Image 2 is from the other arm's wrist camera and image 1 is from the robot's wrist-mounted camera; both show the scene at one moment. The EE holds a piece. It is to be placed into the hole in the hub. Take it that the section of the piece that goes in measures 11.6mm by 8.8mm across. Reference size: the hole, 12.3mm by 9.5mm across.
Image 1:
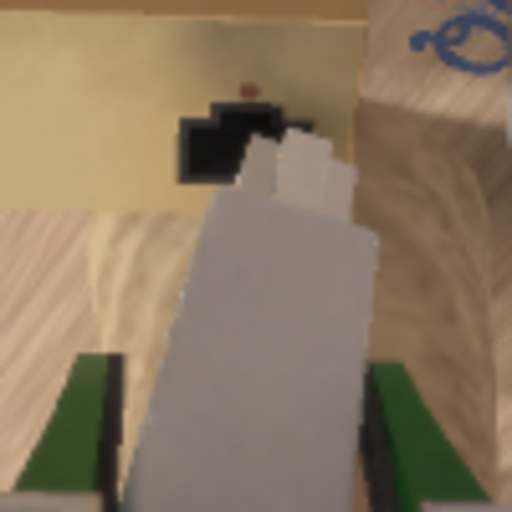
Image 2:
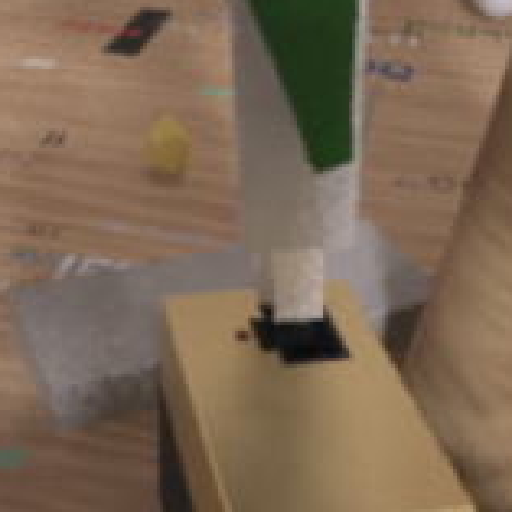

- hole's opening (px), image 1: x=244, y=152
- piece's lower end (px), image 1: x=296, y=173
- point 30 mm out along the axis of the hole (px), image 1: x=252, y=372
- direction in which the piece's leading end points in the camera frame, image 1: [0.19, -0.48, 0.86]
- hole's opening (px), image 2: x=303, y=330
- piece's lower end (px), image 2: x=295, y=290
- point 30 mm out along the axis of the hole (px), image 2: x=320, y=132
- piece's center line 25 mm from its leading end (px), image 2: x=294, y=150
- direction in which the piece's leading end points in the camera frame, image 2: [0.07, 0.71, 0.70]
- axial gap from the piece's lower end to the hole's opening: 3 mm
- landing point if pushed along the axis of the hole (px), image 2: x=293, y=308
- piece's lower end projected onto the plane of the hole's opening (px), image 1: x=294, y=155

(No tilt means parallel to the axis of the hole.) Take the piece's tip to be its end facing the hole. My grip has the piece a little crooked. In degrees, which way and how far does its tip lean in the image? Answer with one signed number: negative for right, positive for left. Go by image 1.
-10°

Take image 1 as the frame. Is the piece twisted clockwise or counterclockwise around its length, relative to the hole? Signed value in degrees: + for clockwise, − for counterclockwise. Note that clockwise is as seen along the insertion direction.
+11

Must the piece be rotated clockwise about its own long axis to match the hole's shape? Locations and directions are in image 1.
no

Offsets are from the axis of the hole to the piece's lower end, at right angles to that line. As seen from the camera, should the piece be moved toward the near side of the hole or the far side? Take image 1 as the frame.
near

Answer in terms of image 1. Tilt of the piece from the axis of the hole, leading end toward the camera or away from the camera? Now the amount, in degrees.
away, 8 degrees

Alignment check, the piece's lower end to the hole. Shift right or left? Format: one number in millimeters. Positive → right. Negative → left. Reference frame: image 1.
-6

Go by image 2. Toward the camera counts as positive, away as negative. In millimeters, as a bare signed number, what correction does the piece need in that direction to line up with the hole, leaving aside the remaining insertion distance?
5

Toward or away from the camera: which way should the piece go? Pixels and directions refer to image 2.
Toward the camera
